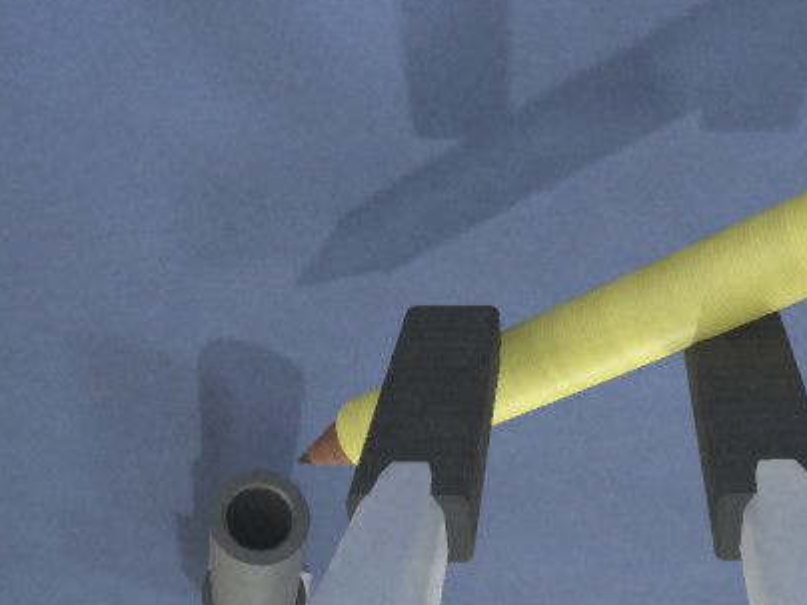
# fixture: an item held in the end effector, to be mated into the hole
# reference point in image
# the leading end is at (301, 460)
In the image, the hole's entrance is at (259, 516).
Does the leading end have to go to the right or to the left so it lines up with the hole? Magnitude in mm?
5.2 mm left

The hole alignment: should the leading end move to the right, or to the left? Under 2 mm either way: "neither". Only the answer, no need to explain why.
left

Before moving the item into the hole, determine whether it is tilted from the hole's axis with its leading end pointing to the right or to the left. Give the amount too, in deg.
34.8 degrees left
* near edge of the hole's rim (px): (255, 547)
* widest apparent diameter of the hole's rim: 67 px
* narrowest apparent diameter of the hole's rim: 61 px
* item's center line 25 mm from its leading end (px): (427, 408)
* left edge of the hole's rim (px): (226, 512)
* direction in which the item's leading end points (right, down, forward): [-0.79, 0.38, 0.49]
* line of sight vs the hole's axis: 21.4 degrees
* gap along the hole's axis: 23.9 mm
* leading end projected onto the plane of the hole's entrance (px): (291, 523)
